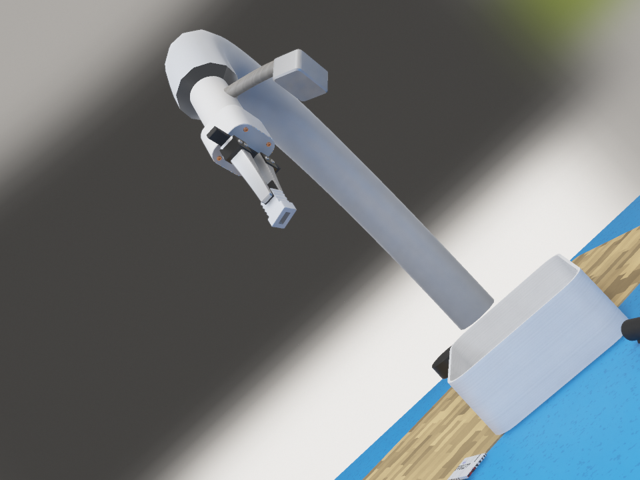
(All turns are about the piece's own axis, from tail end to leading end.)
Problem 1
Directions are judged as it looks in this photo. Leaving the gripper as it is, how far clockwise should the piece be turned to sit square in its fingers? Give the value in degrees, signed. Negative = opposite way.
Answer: 15
